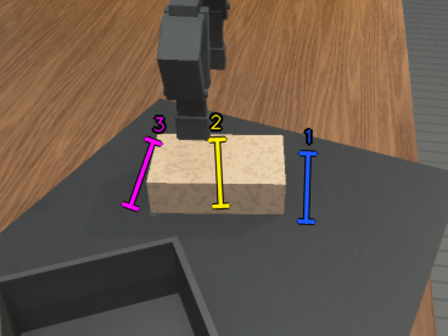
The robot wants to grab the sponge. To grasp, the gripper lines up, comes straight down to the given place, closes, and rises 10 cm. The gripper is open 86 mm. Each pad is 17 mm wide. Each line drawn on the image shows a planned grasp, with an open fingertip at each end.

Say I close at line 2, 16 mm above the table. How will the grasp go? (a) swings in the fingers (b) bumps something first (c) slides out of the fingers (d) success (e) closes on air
d
